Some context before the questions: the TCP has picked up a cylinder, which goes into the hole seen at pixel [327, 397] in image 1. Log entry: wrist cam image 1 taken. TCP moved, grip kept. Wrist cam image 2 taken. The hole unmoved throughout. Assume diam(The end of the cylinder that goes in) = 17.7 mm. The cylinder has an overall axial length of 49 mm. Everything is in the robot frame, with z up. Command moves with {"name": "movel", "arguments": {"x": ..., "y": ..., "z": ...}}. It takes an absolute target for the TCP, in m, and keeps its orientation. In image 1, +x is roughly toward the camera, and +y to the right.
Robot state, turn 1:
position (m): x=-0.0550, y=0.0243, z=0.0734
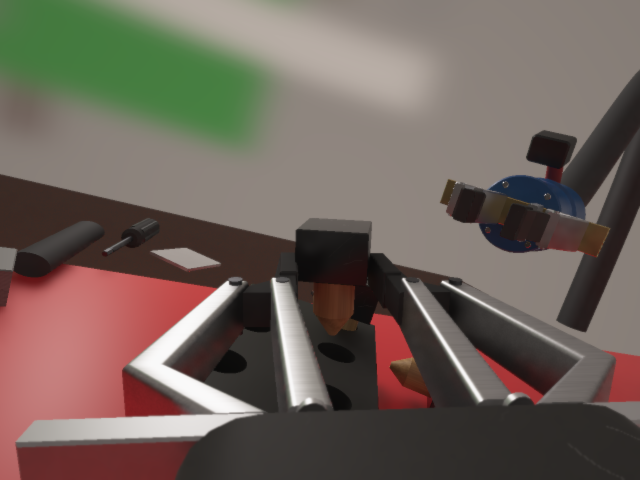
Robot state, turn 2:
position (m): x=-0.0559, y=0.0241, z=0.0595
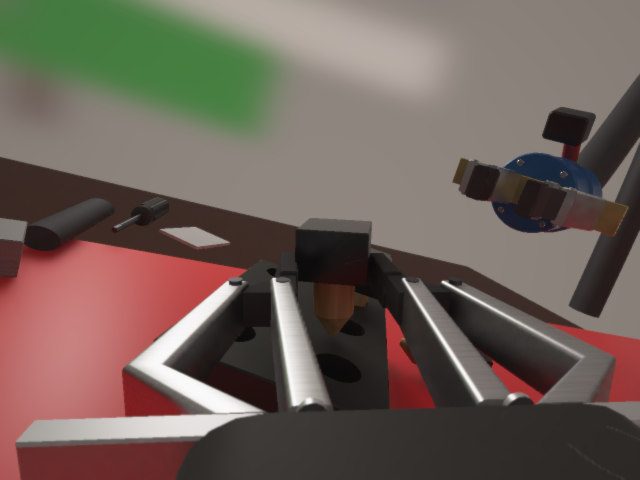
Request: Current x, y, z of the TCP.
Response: x=-0.0559, y=0.0241, z=0.0595

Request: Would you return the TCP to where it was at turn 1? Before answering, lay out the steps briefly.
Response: Now at x=-0.0559, y=0.0241, z=0.0595
Move by x=0.0009, y=0.0002, z=0.0139
x: -0.0559 + 0.0009 = -0.0550
y: 0.0241 + 0.0002 = 0.0243
z: 0.0595 + 0.0139 = 0.0734
=> {"name": "movel", "arguments": {"x": -0.0550, "y": 0.0243, "z": 0.0734}}
